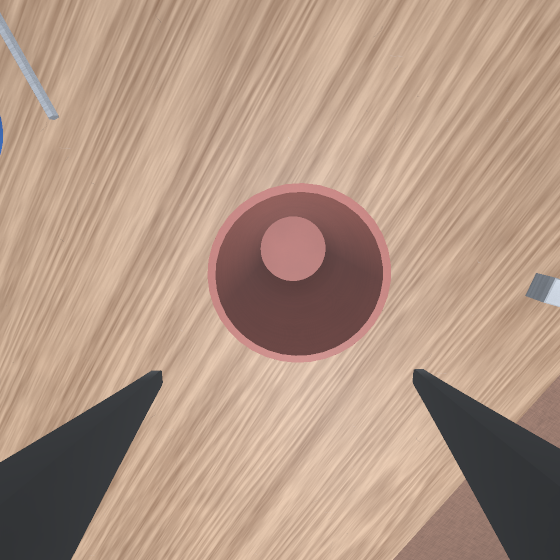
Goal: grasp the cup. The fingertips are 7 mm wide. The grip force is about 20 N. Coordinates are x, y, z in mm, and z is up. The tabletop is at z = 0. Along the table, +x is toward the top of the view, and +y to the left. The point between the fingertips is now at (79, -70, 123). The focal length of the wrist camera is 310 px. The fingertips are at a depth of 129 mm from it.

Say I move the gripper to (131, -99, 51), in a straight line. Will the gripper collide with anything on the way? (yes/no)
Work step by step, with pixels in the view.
Path of the gripper's tip: (286, 375) to (335, 235)
Height above the table: 123 mm to 51 mm
After 56 mm, a finger hits the cup at (209, 291).
Answer: yes
